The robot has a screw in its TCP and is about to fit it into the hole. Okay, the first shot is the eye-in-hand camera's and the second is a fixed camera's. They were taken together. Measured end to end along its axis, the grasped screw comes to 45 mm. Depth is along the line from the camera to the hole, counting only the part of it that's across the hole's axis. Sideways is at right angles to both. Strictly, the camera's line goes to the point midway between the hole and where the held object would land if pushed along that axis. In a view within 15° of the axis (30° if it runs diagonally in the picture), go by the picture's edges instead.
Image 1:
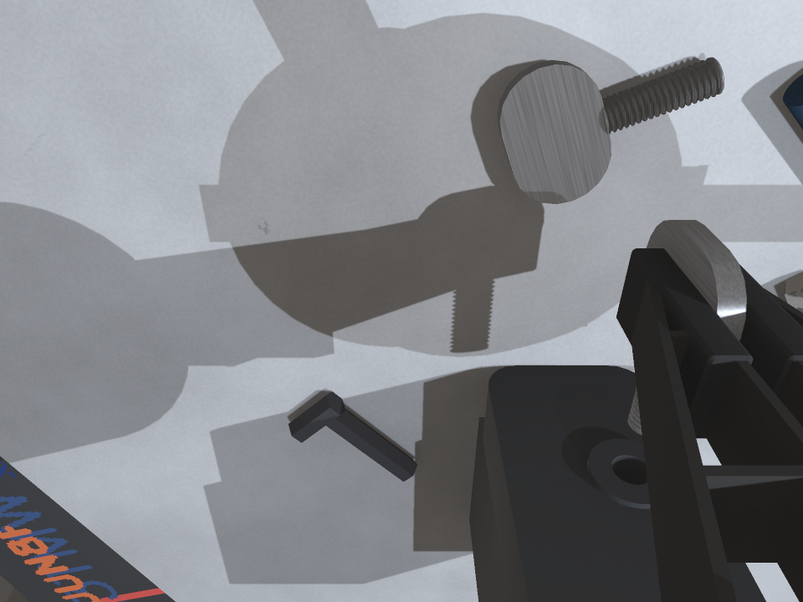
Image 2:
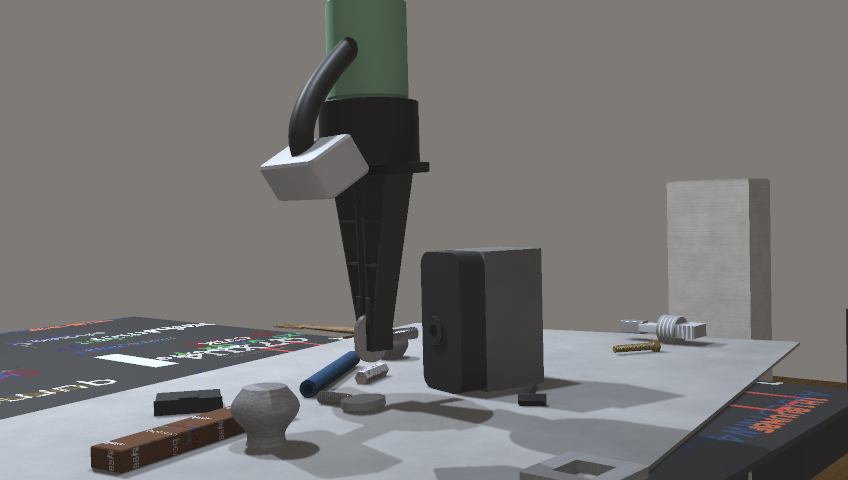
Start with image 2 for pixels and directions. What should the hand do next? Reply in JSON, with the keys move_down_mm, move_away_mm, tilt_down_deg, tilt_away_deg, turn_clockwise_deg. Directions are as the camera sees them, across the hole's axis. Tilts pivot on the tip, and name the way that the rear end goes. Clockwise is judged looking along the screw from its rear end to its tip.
{"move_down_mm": 0.0, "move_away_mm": -0.2, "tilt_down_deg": 0, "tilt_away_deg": 0, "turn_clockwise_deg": 0}
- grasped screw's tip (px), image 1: [646, 425]
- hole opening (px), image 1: [631, 469]
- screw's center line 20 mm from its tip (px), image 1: [669, 350]
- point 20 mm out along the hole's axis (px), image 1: [651, 403]
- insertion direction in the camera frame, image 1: [0.00, 0.84, 0.54]
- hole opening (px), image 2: [433, 330]
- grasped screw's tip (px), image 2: [415, 332]
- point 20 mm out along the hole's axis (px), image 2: [407, 333]
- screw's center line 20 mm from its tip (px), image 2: [389, 335]
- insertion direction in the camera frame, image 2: [0.83, -0.04, 0.55]
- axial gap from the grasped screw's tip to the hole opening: 0.014 m
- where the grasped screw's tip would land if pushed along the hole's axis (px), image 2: [433, 330]
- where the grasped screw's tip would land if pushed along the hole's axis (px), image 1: [632, 469]
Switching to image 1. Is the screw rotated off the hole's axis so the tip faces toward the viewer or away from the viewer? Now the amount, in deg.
0.1° toward
